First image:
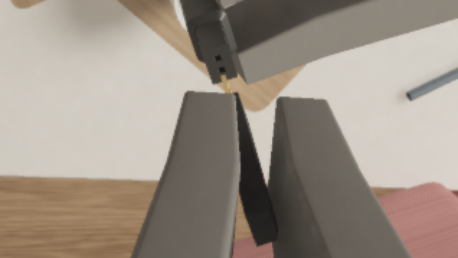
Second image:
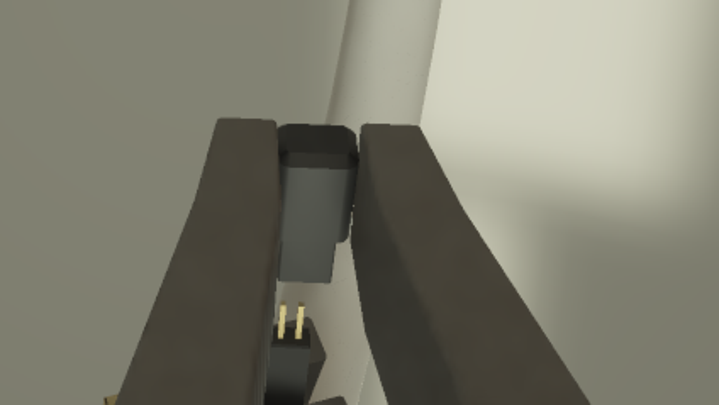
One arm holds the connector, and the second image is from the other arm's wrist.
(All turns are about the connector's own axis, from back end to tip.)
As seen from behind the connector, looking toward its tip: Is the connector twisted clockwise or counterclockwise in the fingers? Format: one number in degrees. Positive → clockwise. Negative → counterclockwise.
-21
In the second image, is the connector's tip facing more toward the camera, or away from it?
toward
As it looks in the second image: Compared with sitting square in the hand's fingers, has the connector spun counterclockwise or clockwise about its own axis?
clockwise
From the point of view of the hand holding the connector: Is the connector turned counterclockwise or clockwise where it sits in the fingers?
counterclockwise
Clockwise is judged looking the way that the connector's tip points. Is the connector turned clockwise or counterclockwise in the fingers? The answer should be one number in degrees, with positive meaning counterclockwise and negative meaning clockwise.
21
